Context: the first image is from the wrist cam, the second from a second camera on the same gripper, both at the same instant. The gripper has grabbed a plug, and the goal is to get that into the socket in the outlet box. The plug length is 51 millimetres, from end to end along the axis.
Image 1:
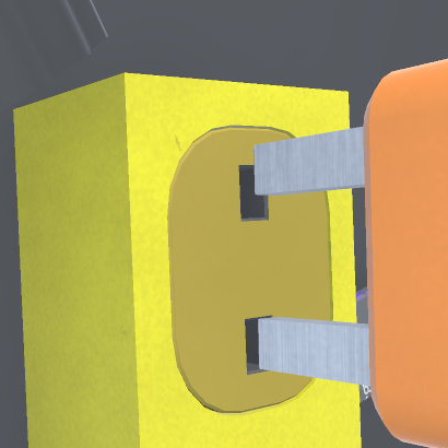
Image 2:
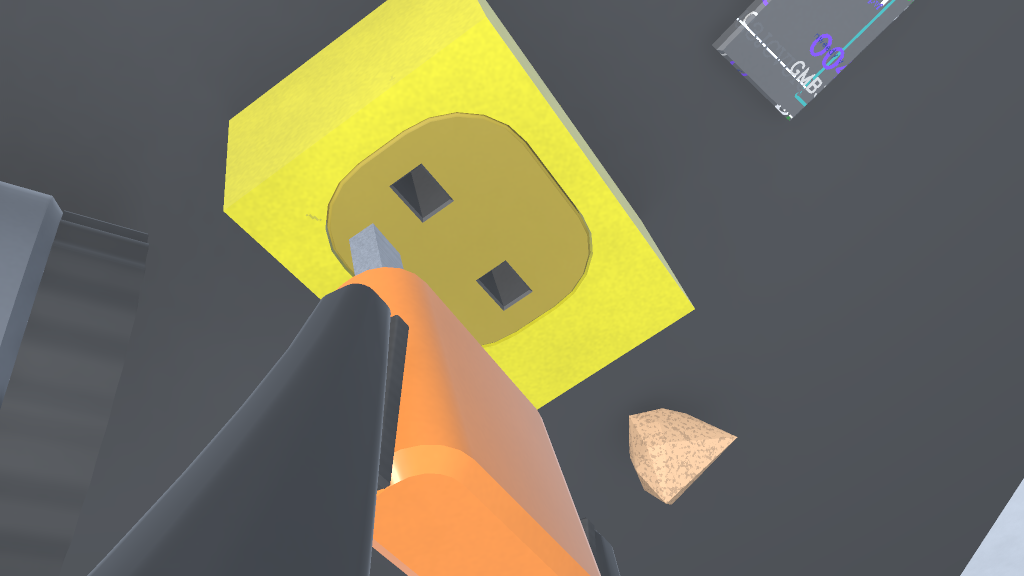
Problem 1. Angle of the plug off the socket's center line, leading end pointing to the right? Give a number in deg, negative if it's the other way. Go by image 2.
-1

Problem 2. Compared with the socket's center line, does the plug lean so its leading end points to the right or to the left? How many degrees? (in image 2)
Left, 1°

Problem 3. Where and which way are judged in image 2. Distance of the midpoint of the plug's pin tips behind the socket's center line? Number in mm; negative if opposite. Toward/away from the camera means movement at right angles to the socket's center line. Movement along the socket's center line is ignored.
+1.1

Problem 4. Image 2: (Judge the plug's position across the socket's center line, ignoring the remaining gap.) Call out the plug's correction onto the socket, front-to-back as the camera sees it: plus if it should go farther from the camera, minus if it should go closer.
-1.1 mm

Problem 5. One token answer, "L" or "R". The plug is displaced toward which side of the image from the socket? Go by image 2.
L

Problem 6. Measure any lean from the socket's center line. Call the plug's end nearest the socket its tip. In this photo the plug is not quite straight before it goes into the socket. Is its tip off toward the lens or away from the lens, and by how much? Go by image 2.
Away from the lens, 2°

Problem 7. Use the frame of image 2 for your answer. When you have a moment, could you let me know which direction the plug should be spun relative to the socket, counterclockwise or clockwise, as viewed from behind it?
Counterclockwise

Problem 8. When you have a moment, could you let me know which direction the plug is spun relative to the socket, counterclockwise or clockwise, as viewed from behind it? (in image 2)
Clockwise
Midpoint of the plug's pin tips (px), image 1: (264, 256)
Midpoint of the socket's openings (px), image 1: (257, 268)
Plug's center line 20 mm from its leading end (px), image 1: (420, 255)
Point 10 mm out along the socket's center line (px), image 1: (316, 271)
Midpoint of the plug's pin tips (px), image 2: (419, 295)
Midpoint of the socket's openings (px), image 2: (465, 242)
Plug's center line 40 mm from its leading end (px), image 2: (472, 498)
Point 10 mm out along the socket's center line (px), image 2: (477, 279)
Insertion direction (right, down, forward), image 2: [-0.21, -0.58, 0.79]
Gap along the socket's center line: 8.6 mm
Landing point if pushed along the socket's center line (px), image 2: (412, 262)
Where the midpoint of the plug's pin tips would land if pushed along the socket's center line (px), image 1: (214, 255)

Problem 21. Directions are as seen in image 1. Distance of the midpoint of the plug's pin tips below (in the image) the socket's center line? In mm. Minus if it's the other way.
-1.7

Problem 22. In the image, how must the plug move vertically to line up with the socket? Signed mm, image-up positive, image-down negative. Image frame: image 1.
-1.7 mm
